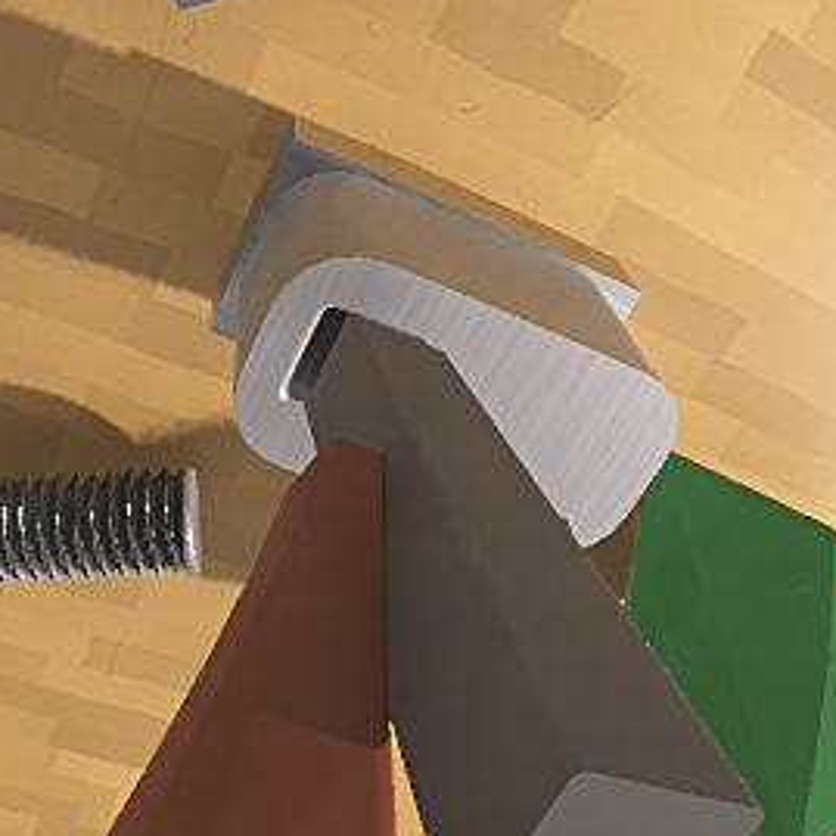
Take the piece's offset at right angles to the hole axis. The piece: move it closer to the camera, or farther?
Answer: Farther
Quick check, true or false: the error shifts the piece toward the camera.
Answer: True
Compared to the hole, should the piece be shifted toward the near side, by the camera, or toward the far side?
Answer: Toward the far side, 4.3 mm.
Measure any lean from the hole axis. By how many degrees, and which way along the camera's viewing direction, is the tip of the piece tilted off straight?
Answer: 9° away from the camera
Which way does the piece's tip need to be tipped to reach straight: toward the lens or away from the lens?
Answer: Toward the lens, by 9°.
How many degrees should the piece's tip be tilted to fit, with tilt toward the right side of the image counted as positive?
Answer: 5°
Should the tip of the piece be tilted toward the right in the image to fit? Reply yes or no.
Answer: yes
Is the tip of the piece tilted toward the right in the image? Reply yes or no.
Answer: no
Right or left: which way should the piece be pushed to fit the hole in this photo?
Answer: It should be pushed to the left.
